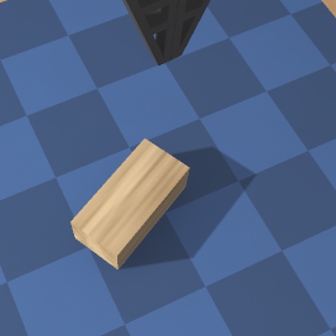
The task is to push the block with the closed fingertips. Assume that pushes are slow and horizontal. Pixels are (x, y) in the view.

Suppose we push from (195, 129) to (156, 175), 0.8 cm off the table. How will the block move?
It slides along with almost no turn.
